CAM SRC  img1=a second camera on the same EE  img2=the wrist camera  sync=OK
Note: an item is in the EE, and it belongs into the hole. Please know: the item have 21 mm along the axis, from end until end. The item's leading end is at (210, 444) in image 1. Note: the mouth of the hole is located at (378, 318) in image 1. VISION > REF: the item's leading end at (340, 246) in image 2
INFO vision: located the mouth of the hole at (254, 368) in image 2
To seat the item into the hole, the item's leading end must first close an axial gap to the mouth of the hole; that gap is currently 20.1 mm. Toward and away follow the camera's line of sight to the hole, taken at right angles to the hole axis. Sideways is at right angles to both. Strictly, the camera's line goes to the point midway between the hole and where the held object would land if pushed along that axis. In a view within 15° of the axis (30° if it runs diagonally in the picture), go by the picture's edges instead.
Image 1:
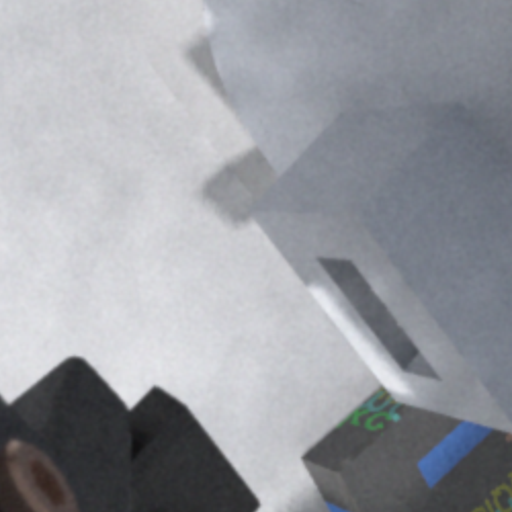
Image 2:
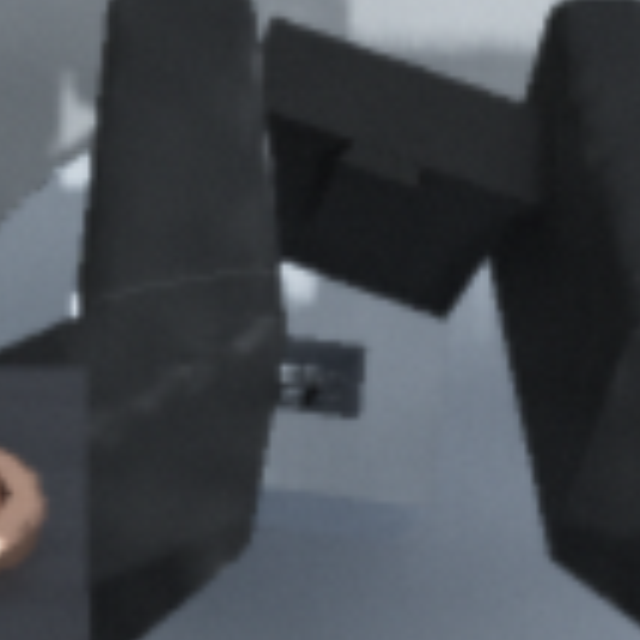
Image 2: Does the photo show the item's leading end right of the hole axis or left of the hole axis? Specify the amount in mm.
1.5 mm right
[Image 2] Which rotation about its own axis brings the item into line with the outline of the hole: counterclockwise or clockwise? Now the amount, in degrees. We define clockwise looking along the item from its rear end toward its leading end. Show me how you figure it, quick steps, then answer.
Across its leading end, its midline runs from (226, 205) to (456, 288)
Matched to the hole, that would run from (220, 231) to (461, 262)
So it's rolled about 14° clockwise
Final answer: 14° counterclockwise
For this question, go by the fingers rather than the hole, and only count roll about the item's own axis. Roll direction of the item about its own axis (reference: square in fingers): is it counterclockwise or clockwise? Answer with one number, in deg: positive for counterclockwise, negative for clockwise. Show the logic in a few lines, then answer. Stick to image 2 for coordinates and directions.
Across its leading end, its midline runs from (226, 205) to (456, 288)
Square in the fingers, that would run from (219, 244) to (461, 249)
So it's rolled about 20° clockwise
Final answer: -20
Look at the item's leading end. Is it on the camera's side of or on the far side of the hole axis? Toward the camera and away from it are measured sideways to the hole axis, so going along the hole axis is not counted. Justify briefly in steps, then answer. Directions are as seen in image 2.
Image 2: leading end at (340, 246), hole at (254, 368)
Image 1: leading end at (210, 444), hole at (378, 318)
Let g be the gap along the axis, d the offset away from image 2's camera, and s the offset to the right in image 2
s ≈ 1.5 mm
In image 2 it looks 9.4 mm out along the axis: 0.27 g + 0.96 d - 0.02 s = 9.4
In image 1 it looks 19.0 mm out along the axis: 0.92 g + 0.23 d - 0.31 s = 19.0
Solving: g = 20.1 mm, d = 4.2 mm
Final answer: Far side
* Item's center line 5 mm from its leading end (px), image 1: (173, 483)
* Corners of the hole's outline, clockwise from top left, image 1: (314, 256), (350, 260), (442, 381), (403, 371)
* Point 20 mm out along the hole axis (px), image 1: (247, 472)
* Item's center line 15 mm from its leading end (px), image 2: (384, 150)
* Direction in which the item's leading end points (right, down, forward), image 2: [-0.01, 0.30, 0.95]
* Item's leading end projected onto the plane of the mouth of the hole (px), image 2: (296, 329)
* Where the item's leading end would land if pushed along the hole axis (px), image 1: (340, 294)
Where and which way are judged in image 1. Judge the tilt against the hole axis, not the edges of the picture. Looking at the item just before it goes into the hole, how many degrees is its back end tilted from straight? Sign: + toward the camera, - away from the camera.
-3°
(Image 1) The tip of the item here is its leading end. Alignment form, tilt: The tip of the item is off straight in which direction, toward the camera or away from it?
The tip is off straight by 3° toward the camera.
